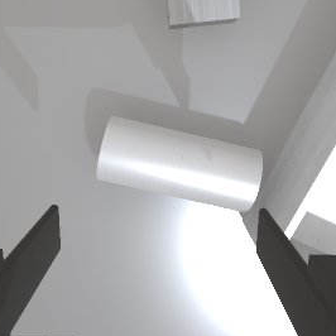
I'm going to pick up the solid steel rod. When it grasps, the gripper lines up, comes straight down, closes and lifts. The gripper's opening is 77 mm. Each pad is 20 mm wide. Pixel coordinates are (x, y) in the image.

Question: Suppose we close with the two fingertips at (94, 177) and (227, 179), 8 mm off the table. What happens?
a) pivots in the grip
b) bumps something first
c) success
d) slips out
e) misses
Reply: b
